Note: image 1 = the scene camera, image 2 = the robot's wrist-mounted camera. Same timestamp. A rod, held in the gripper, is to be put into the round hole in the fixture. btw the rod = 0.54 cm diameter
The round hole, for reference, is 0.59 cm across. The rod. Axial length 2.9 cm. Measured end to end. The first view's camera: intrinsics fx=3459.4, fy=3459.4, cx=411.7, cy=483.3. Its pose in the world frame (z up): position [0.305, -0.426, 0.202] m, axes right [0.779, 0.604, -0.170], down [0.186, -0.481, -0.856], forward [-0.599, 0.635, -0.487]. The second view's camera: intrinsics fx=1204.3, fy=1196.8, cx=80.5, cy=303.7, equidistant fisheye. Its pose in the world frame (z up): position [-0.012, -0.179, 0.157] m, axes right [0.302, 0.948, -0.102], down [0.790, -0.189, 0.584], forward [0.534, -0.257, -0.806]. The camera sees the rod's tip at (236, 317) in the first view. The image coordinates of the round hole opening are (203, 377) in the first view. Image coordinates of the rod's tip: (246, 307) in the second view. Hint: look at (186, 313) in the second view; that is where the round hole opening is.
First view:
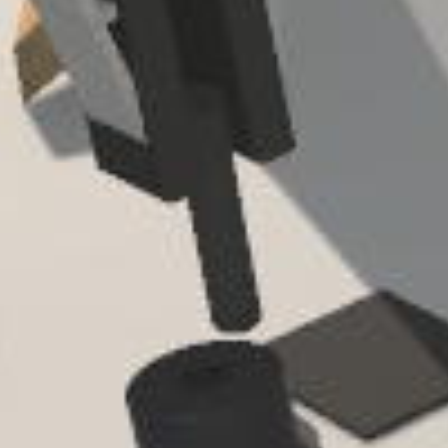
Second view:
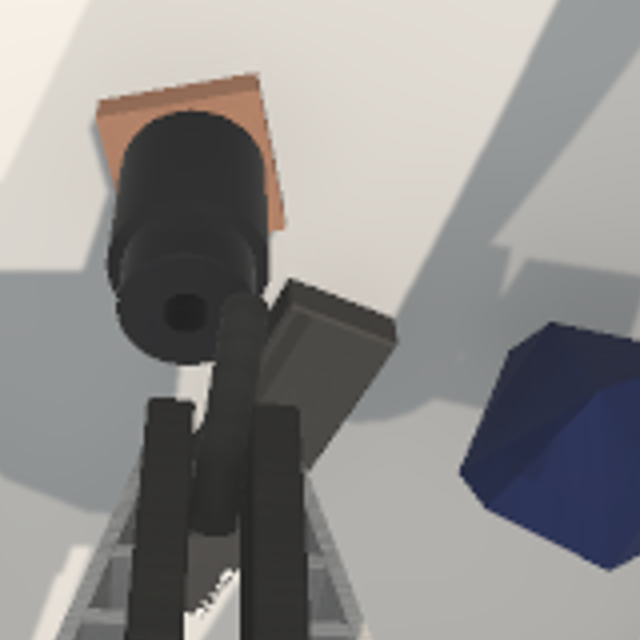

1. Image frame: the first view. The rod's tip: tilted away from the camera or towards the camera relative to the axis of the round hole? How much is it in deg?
away, 16°
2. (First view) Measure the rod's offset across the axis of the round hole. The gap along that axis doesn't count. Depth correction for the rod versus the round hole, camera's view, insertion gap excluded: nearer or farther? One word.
nearer
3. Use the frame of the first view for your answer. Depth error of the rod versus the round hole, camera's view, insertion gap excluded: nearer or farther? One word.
farther
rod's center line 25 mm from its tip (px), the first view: (201, 134)
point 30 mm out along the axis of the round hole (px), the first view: (143, 115)
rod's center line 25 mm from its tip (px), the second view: (217, 488)
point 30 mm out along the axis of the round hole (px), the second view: (176, 486)
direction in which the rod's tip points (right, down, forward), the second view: [0.20, -0.76, 0.61]
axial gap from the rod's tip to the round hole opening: 2.9 mm
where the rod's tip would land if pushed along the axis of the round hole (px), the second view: (246, 293)
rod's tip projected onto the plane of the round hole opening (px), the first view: (242, 341)
